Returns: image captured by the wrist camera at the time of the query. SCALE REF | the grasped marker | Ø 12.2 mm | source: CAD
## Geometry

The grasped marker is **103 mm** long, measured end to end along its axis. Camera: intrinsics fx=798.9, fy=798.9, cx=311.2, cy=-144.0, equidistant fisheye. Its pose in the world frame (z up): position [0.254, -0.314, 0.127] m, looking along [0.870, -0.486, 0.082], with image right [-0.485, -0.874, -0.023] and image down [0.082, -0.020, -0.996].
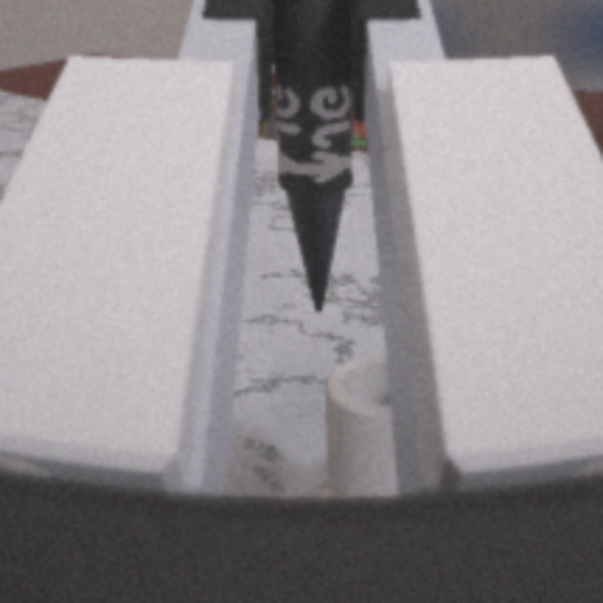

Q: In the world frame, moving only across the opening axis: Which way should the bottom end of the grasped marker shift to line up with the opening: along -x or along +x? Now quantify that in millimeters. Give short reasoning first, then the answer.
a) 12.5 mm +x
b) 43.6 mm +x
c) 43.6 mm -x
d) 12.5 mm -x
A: Move right ≈ 11.2 mm, along [-0.52, -0.85, 0.00]
Move to the far side ≈ -7.8 mm, along [0.85, -0.52, 0.00]
x: 11.2 × -0.52 + -7.8 × 0.85 = -12.5 mm
=> d
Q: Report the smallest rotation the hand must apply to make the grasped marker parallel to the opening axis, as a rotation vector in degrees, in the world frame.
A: [0, 0, 0]
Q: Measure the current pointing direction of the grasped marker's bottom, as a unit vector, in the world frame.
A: [0.00, 0.00, -1.00]
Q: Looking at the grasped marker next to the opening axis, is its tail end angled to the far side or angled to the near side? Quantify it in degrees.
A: 0°
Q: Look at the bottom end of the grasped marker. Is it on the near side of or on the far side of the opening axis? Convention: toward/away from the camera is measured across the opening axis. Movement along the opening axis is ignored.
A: far side
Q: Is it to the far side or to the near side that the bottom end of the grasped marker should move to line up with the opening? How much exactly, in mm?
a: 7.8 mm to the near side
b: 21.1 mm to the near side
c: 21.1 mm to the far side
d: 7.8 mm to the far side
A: a
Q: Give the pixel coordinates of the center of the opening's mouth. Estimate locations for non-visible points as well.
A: (385,382)
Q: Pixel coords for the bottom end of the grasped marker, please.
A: (318,311)
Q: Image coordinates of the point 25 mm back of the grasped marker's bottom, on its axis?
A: (315,179)
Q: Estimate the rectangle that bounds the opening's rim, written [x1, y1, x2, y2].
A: [342, 360, 429, 405]
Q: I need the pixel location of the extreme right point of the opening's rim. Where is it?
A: (428,380)
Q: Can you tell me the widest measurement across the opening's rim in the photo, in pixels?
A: 87
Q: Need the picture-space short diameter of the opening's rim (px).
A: 44
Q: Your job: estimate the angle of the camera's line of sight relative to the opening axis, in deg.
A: 57
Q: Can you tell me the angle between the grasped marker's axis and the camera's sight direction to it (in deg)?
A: 62
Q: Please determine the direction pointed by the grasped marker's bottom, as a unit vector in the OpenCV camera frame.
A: [0.02, 1.00, -0.08]
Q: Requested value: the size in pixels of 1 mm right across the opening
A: 6.0
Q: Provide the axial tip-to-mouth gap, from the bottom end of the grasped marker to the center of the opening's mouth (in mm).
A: 10.4
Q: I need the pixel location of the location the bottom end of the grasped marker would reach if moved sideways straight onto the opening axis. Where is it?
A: (386,331)
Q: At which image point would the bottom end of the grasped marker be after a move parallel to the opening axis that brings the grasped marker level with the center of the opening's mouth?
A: (319,360)
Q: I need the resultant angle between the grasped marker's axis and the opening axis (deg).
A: 0
